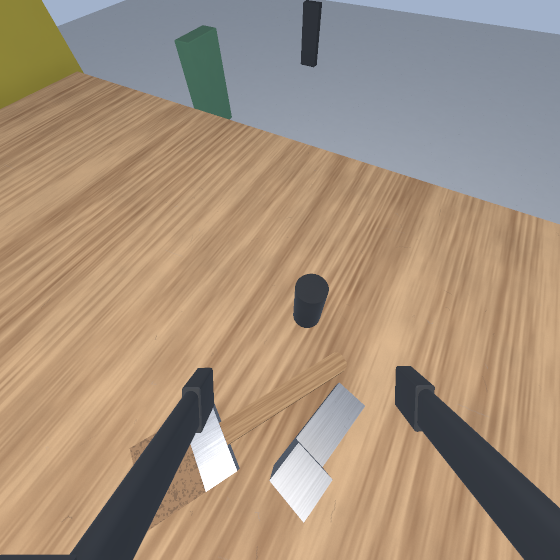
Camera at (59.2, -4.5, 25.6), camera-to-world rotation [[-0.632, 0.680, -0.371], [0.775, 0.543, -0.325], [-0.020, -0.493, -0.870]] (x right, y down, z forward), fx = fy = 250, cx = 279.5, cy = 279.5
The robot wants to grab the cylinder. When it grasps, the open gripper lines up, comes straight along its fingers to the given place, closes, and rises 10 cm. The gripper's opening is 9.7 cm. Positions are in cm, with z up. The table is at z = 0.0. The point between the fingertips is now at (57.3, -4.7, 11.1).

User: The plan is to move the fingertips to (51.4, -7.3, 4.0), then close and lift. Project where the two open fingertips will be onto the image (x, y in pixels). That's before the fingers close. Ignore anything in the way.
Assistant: (261, 322) and (368, 321)

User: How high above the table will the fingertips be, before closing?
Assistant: 4.0 cm

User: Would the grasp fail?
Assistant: Yes

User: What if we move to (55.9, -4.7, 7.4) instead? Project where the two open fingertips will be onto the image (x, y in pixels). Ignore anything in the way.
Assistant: (241, 377) and (383, 375)

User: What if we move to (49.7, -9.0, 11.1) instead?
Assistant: (251, 255) and (389, 253)

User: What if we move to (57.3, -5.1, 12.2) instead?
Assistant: (204, 378) and (398, 377)
